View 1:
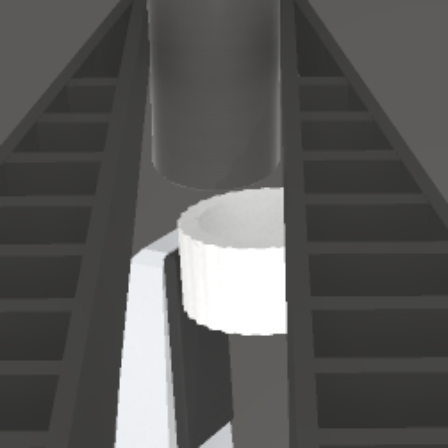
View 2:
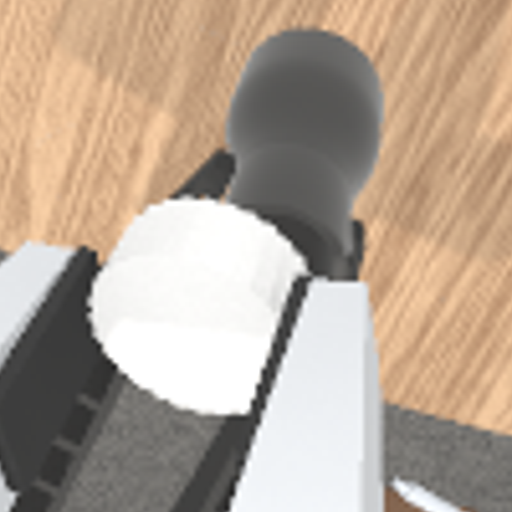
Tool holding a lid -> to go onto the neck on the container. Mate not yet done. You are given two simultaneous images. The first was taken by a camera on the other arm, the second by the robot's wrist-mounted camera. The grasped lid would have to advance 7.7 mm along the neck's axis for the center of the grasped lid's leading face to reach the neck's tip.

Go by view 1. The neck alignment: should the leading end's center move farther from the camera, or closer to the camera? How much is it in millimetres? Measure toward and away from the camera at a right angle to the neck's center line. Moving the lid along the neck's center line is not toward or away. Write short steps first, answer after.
View 1: leading end at (263, 216), neck at (216, 160)
View 2: leading end at (217, 278), neck at (279, 262)
Let g be the gap along the axis, d the offset away from view 1's camera, and s the offset to the right in view 1
s ≈ 6.6 mm
In view 1 it looks 7.8 mm out along the axis: 0.88 g - 0.48 d + 0.01 s = 7.8
In view 2 it looks 3.8 mm out along the axis: 0.49 g - 0.83 d - 0.25 s = 3.8
Solving: g = 7.7 mm, d = -2.0 mm
Answer: farther, 2.0 mm

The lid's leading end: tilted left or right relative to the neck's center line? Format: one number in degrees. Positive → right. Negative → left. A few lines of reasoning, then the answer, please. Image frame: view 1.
Leading end at (263, 216)
10 mm back along its center line: (267, 284)
If it were straight, that would be at (263, 278)
The difference has a component of 4.0 px right
At about 7.12 px/mm, that's 4.0 / 7.12 = 0.6 mm
Its tail end leans asin(0.6 / 10) = 3° that way, so its leading end points left
Answer: -3

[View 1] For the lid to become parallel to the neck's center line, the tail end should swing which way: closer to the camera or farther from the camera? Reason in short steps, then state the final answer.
Leading end at (263, 216)
10 mm back along its center line: (267, 284)
If it were straight, that would be at (263, 278)
The difference has a component of 7.4 px closer to the camera
At about 4.01 px/mm, that's 7.4 / 4.01 = 1.8 mm
Its tail end leans asin(1.8 / 10) = 10° that way, so its leading end points farther from the camera
Answer: farther
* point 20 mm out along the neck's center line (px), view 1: (217, 284)
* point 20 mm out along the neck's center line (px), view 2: (264, 345)
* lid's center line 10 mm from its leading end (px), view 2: (195, 327)
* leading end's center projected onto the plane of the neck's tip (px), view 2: (225, 249)
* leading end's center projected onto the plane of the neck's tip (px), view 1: (263, 167)
